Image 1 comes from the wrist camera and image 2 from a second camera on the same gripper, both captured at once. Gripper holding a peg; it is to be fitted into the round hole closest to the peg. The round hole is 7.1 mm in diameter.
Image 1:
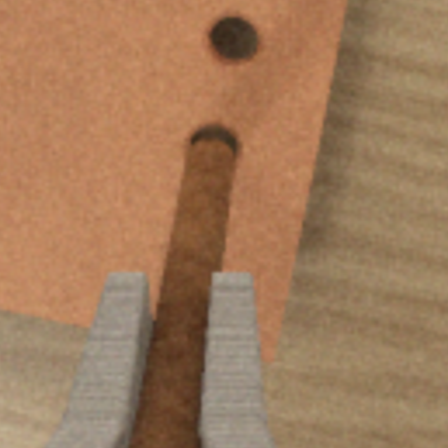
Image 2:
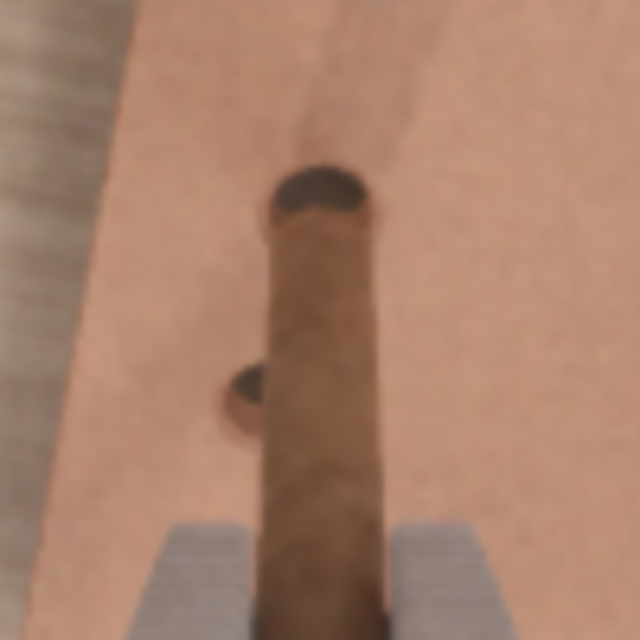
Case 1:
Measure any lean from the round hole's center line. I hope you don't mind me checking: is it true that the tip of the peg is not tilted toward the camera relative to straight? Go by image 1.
No

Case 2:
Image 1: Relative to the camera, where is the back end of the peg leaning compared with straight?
Away from the camera

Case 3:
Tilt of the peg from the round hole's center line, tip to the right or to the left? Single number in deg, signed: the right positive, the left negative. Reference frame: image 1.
-3

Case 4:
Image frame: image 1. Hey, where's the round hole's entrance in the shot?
(212, 150)

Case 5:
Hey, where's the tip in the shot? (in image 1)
(210, 159)

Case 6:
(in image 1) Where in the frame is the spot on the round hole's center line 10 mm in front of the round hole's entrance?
(206, 171)

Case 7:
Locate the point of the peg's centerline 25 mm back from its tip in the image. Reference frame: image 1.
(197, 245)

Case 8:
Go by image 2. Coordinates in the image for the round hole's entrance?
(321, 217)

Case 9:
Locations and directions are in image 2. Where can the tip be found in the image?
(321, 251)

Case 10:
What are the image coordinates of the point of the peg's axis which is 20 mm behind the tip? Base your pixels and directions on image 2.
(321, 396)

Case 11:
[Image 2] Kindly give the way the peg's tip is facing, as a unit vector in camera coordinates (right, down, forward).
[0.00, -0.53, 0.85]

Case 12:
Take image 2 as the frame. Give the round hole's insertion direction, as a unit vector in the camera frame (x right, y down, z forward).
[-0.02, -0.64, 0.77]

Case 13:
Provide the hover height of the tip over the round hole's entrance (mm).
4

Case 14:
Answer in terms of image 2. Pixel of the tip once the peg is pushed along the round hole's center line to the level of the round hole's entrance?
(320, 217)

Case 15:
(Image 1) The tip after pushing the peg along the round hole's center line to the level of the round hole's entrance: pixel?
(213, 150)
